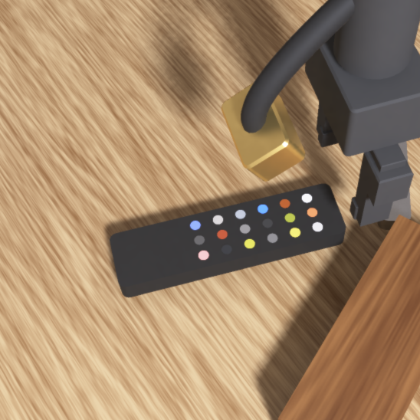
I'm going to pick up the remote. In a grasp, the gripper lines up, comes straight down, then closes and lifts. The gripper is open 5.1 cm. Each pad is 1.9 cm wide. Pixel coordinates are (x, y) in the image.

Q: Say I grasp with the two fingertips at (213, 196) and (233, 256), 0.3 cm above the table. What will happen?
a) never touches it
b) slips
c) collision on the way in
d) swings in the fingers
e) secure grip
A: c
